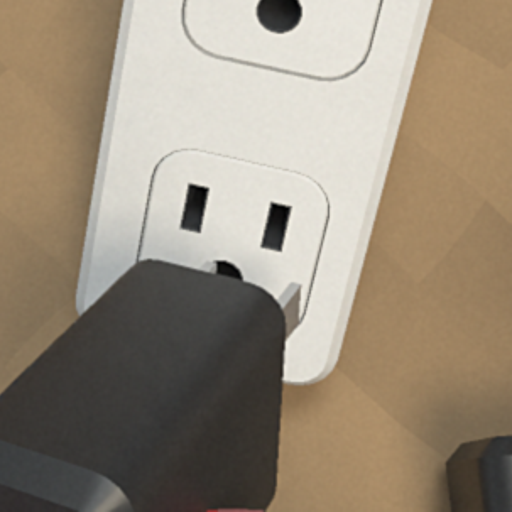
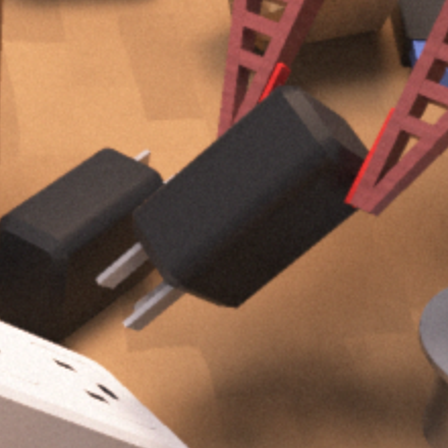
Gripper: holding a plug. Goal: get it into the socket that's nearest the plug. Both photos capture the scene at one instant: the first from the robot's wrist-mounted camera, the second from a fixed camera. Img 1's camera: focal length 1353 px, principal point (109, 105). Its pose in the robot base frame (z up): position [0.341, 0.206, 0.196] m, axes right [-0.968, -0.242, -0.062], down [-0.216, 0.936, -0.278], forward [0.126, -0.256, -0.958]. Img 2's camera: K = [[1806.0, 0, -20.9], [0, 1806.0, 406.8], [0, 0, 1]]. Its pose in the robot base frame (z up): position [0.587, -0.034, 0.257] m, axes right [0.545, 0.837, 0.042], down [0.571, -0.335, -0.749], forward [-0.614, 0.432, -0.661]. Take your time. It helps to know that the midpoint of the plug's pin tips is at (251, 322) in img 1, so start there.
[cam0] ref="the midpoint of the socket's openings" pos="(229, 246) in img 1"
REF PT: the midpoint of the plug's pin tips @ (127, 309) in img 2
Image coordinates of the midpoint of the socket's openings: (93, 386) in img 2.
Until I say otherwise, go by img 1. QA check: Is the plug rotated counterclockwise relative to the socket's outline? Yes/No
Yes
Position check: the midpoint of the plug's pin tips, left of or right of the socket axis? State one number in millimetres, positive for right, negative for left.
6
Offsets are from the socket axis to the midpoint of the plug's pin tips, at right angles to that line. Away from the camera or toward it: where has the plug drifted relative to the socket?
Away from it
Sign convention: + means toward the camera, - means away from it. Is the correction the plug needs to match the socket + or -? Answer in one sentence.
The correction is +.
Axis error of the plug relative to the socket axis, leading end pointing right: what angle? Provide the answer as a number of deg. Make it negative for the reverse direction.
16
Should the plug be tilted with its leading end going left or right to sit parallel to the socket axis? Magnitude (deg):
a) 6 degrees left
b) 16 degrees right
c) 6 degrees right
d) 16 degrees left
d
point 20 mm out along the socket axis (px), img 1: (211, 313)
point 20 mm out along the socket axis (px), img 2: (144, 315)
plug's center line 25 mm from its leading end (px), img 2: (209, 240)
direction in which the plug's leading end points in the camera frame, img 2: [-0.71, 0.60, 0.37]
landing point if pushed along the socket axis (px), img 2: (81, 373)
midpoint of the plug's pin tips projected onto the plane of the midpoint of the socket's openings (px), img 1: (264, 260)
